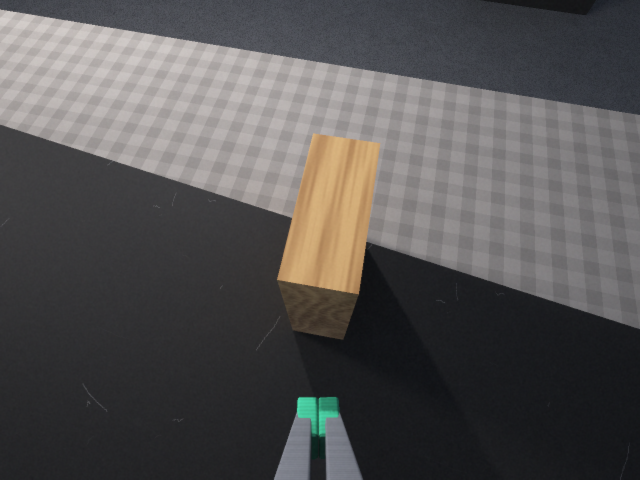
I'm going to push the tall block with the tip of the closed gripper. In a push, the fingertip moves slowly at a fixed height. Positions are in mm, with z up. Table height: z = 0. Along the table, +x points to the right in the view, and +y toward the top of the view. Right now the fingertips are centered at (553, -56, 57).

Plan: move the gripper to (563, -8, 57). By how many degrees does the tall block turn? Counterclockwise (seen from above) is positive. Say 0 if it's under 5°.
12

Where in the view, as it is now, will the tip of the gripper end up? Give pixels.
(344, 275)

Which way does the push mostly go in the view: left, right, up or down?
up

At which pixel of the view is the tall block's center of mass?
(330, 250)
